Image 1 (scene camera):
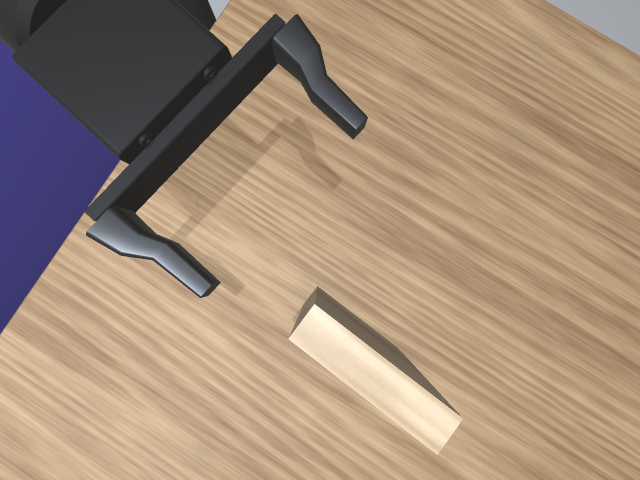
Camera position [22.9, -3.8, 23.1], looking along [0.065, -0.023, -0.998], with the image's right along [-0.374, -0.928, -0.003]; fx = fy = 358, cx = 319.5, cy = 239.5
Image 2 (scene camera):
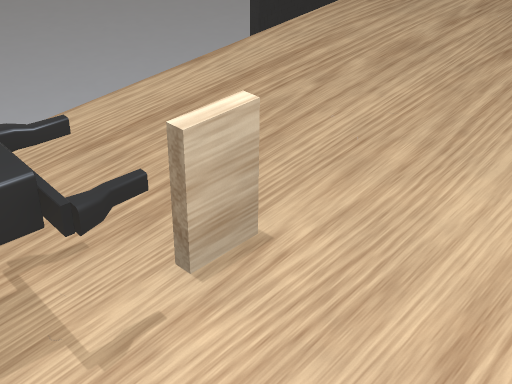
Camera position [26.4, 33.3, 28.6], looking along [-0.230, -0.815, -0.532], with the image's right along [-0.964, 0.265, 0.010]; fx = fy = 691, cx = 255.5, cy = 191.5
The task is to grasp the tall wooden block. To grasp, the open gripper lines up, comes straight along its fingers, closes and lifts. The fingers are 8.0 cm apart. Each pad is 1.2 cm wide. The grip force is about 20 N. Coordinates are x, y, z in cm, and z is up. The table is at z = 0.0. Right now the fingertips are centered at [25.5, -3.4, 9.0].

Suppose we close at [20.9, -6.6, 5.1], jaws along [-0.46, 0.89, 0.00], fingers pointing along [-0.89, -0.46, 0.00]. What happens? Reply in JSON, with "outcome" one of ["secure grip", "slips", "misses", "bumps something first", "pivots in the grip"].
{"outcome": "bumps something first"}
